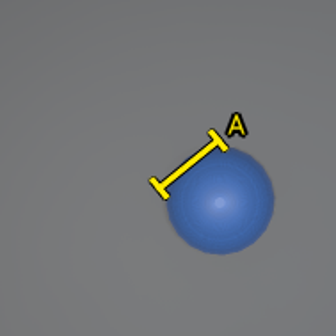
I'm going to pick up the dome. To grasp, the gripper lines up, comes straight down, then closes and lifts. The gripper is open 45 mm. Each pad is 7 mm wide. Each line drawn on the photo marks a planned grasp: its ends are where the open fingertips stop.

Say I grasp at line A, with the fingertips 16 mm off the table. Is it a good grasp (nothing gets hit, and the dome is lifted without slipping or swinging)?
No.
